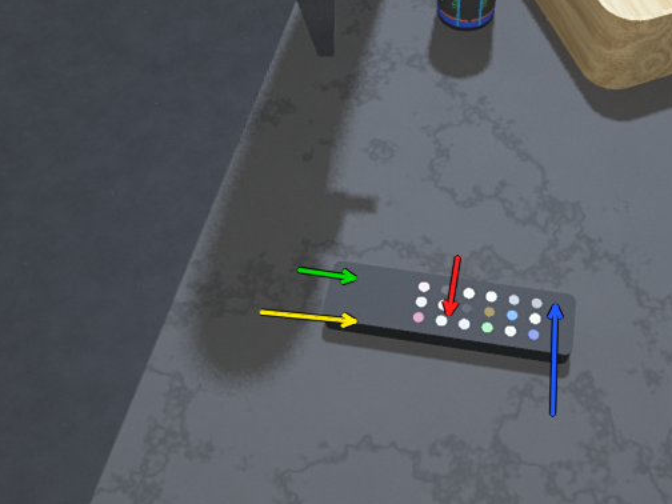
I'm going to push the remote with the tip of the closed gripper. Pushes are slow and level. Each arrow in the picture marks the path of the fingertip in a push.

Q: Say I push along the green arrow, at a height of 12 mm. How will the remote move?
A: It slides along with almost no turn.
